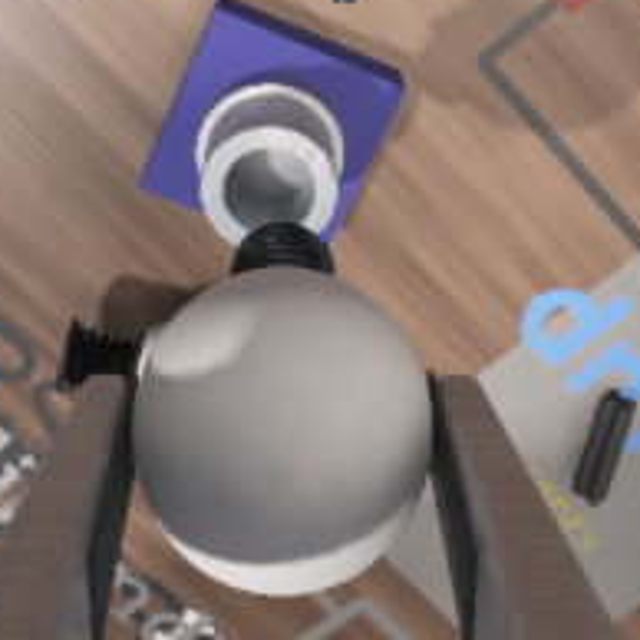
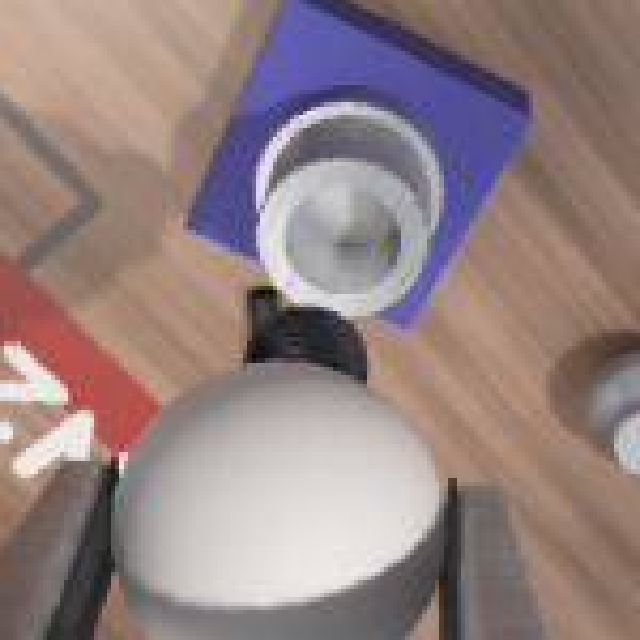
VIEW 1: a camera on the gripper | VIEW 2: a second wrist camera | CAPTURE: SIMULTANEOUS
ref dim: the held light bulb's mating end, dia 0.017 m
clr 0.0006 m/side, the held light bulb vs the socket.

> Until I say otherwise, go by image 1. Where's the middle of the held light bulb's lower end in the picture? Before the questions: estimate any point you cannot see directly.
(282, 266)

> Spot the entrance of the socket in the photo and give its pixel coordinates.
(269, 191)

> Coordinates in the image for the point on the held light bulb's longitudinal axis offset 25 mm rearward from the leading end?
(282, 357)

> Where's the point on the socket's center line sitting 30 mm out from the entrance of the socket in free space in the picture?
(266, 270)

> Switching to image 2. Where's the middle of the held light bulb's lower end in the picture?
(307, 356)

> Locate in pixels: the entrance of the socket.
(342, 242)

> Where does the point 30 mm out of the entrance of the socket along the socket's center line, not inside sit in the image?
(328, 336)

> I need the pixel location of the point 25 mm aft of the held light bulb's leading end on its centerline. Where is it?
(290, 460)

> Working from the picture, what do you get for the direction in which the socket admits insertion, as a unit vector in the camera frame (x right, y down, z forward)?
[0.08, -0.59, 0.80]

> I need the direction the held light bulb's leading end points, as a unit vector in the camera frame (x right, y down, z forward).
[0.08, -0.59, 0.80]

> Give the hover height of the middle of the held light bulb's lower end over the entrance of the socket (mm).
32.4 mm

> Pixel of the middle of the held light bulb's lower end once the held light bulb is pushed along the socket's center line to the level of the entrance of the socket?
(325, 253)

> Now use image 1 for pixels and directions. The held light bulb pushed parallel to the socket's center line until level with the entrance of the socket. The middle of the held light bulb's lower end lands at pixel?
(282, 182)

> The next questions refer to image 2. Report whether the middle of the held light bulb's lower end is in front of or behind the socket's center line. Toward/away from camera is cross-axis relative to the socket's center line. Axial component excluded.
behind

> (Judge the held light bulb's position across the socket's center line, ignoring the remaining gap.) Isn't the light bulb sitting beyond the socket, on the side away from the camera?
Yes

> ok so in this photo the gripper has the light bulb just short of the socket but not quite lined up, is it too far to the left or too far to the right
too far to the left
